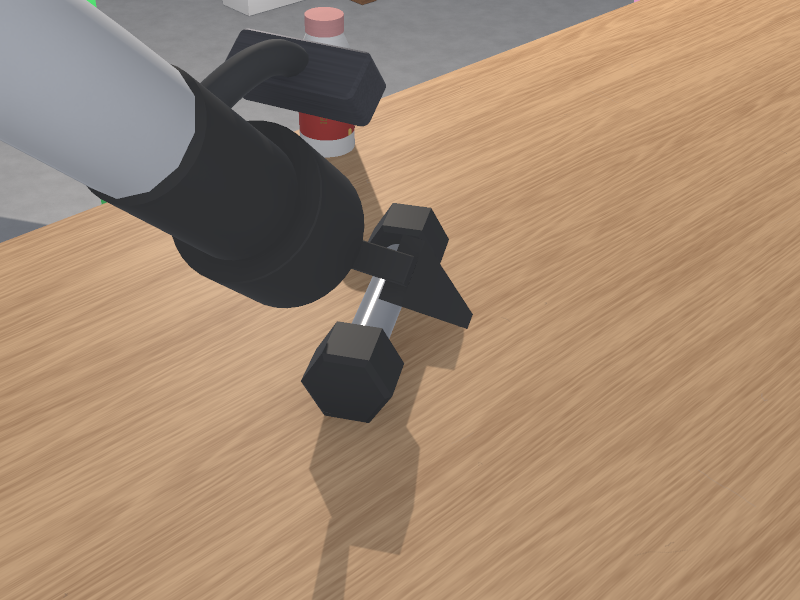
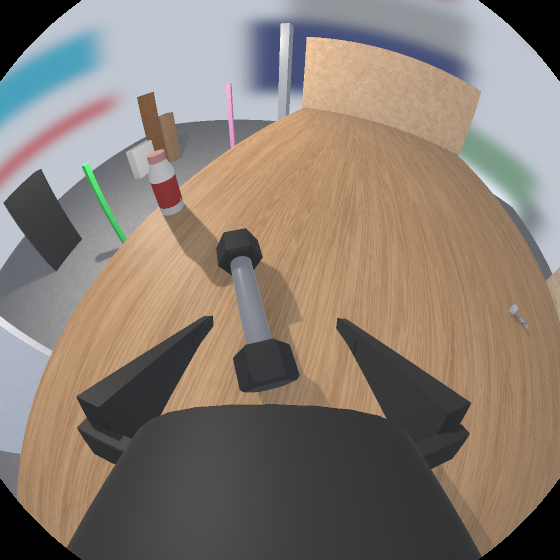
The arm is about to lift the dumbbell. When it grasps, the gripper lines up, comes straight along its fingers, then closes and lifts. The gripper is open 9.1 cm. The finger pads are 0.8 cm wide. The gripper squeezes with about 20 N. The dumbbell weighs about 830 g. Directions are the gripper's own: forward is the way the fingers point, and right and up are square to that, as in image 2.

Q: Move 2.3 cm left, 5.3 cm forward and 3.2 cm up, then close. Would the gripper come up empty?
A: Yes

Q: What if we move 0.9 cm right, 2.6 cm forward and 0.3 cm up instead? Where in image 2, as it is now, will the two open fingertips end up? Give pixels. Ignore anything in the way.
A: (231, 307) and (338, 308)

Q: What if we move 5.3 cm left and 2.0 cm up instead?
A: (150, 292) and (265, 296)

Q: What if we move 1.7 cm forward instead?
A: (219, 313) and (331, 315)

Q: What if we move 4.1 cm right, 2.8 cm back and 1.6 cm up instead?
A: (267, 315) and (406, 313)

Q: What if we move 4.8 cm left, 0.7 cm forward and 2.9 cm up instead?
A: (159, 278) and (272, 281)

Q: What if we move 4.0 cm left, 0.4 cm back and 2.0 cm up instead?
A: (161, 294) and (283, 298)

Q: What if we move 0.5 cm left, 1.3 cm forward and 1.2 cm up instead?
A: (210, 300) and (327, 302)

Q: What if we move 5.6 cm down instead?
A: (219, 382) and (328, 384)
